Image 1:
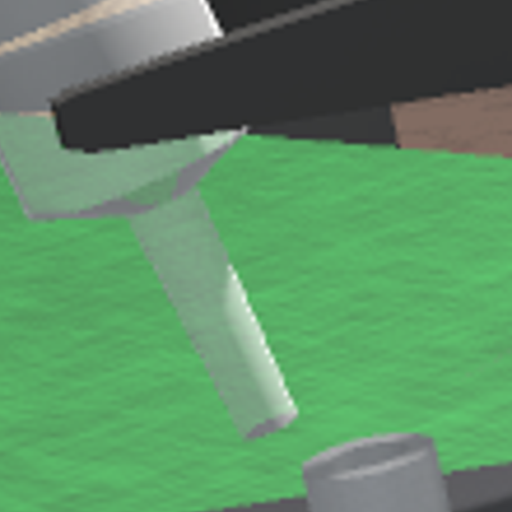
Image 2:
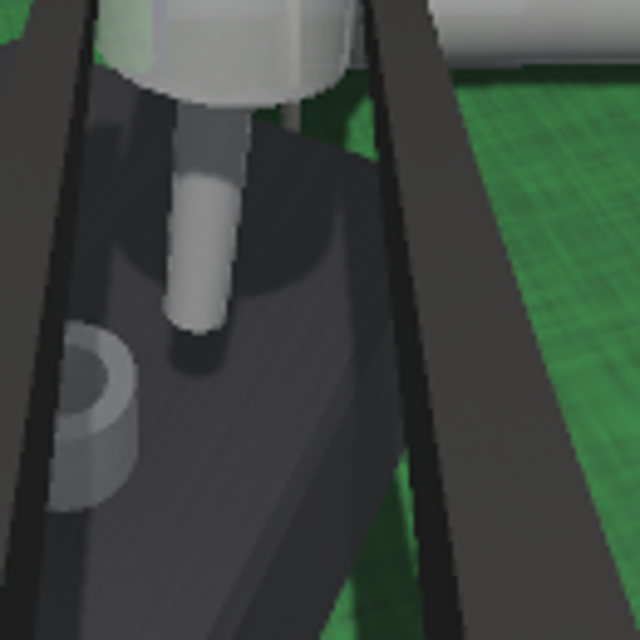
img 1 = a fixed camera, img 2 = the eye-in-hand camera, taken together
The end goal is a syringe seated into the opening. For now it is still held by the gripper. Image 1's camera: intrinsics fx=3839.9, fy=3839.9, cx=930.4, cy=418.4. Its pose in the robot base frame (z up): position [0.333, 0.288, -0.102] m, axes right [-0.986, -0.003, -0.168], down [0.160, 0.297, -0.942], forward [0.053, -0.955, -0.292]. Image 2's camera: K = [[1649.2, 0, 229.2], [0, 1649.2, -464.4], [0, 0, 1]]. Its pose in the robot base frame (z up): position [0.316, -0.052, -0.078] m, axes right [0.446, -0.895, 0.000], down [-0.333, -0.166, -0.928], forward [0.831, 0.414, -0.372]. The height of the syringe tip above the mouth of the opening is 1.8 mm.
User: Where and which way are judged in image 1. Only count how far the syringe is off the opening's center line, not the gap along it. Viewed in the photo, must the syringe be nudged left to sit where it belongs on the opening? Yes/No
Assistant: No
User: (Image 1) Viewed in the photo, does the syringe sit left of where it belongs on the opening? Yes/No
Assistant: Yes
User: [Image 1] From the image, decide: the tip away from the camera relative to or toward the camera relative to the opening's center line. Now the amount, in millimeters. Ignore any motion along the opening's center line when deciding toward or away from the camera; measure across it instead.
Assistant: away, 8.4 mm
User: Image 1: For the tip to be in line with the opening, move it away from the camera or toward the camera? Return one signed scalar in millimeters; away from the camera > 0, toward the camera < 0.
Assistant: -8.4
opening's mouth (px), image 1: x=368, y=455
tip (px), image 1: x=270, y=426
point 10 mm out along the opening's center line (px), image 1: x=341, y=335
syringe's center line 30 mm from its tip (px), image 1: x=106, y=87
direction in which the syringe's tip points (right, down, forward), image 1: [0.38, 0.88, 0.28]
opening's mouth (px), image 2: x=66, y=379
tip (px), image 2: x=195, y=311
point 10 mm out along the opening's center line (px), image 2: x=61, y=280
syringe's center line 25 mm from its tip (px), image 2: x=223, y=18
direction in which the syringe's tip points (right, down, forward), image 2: [-0.09, 0.98, 0.18]
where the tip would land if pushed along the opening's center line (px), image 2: x=195, y=328
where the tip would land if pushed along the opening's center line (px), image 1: x=275, y=447
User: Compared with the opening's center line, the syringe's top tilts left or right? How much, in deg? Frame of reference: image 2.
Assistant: right, 6 deg
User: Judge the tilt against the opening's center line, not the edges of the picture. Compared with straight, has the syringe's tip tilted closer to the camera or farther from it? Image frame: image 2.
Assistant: Closer to the camera.
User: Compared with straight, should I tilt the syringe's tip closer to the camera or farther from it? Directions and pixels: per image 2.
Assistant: Farther from the camera.
